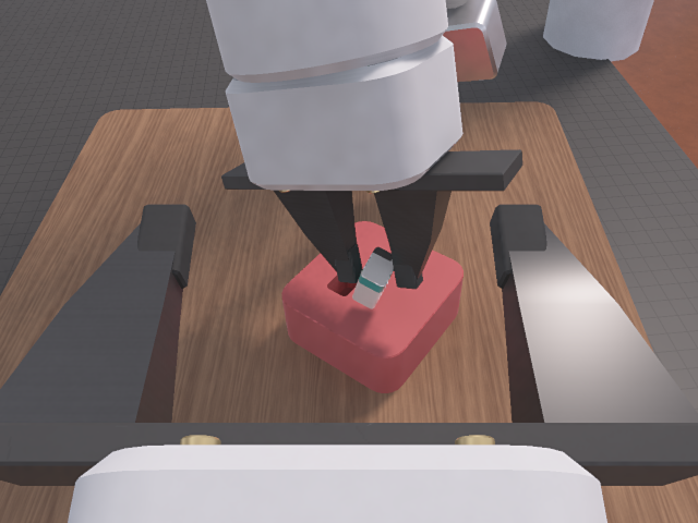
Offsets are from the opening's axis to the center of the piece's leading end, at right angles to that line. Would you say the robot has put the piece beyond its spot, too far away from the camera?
No

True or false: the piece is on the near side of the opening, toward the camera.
True

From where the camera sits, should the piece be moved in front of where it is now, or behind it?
behind

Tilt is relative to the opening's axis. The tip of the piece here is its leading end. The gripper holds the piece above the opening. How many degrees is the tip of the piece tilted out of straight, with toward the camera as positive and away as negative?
-20.0°

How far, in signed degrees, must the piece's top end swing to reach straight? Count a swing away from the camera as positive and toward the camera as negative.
+20.0°

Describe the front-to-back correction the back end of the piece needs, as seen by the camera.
Leaning away from the camera

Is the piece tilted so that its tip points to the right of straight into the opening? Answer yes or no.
no

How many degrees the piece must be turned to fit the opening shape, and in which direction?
10.1° clockwise

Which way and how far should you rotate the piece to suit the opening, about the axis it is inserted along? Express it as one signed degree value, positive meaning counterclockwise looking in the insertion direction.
-10.1°

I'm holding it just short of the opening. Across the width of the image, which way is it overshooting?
To the right.

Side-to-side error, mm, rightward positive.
10 mm

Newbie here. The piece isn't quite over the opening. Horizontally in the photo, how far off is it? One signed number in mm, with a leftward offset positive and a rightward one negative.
-10 mm
